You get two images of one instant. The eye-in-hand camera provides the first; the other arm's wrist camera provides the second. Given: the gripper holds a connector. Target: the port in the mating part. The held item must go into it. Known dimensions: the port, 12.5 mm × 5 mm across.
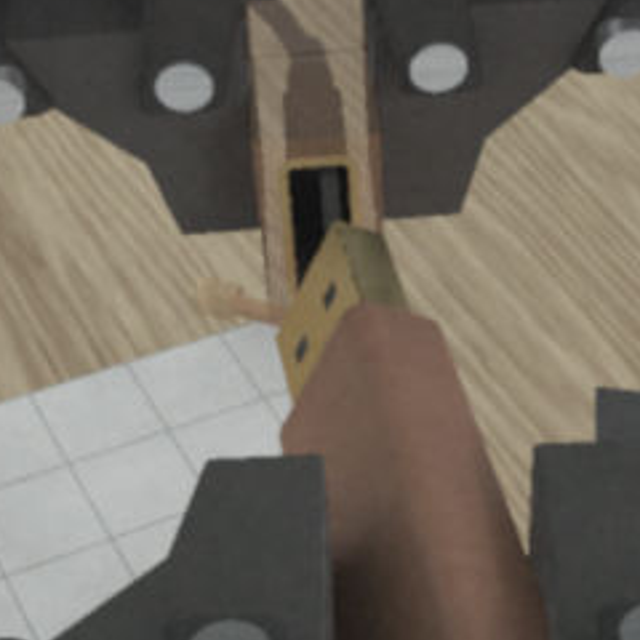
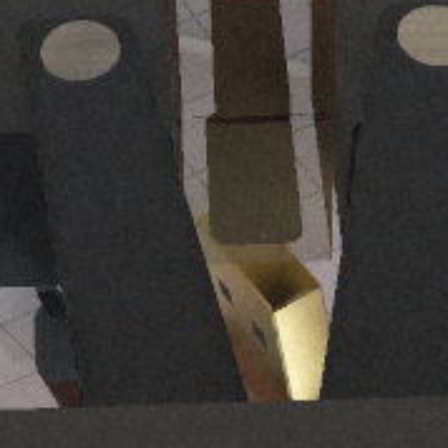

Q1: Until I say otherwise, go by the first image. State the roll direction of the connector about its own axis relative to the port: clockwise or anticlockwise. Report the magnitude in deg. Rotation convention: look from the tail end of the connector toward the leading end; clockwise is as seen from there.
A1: clockwise, 28 deg
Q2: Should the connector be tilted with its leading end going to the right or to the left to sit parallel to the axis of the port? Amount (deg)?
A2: right, 8 deg
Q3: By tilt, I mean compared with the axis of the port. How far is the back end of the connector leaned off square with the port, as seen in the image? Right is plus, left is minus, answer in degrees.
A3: 8°
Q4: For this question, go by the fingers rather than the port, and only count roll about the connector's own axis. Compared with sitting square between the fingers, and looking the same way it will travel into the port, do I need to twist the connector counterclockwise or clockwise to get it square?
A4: counterclockwise
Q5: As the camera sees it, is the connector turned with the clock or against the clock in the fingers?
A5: with
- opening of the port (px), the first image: (322, 231)
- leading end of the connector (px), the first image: (328, 286)
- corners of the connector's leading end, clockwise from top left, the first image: (334, 217), (385, 232), (322, 350), (273, 338)
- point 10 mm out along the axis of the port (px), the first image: (328, 304)
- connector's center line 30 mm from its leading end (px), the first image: (409, 549)
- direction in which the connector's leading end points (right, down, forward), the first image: [-0.18, -0.70, 0.69]
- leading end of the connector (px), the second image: (255, 249)
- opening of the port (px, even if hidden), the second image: (251, 173)
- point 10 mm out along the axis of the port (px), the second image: (254, 267)
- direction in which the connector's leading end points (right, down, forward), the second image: [-0.20, -0.81, -0.55]
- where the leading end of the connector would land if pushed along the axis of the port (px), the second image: (253, 174)
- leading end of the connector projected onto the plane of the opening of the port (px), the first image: (323, 229)
